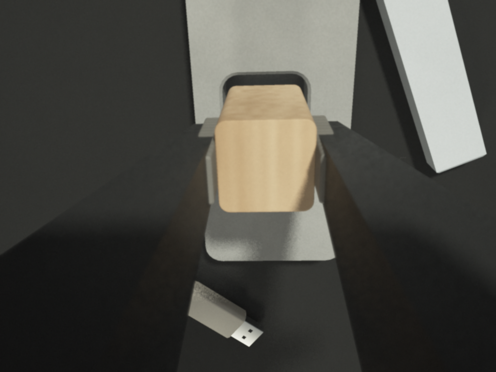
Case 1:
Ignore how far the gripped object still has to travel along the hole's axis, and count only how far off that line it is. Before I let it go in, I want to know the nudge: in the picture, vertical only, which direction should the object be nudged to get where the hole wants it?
Down

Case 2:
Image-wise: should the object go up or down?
Down

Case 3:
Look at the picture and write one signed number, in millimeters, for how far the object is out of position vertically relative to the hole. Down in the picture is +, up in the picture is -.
-1.7 mm
